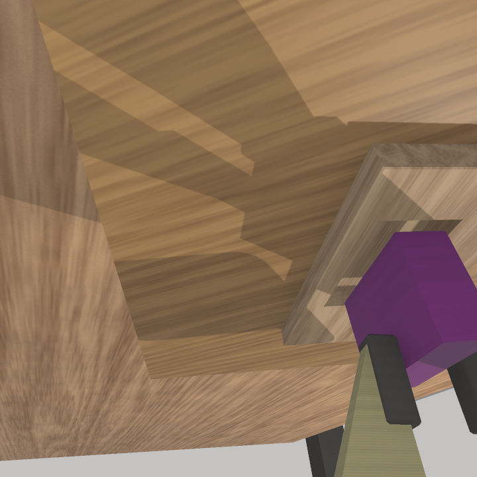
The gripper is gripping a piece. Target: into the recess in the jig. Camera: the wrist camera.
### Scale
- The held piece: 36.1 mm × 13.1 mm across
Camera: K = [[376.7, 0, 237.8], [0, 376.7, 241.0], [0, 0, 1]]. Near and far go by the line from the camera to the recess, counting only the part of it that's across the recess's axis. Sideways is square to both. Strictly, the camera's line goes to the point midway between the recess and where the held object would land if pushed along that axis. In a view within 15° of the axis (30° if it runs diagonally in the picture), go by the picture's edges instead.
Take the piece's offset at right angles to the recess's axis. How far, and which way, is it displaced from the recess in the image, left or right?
1.3 mm right
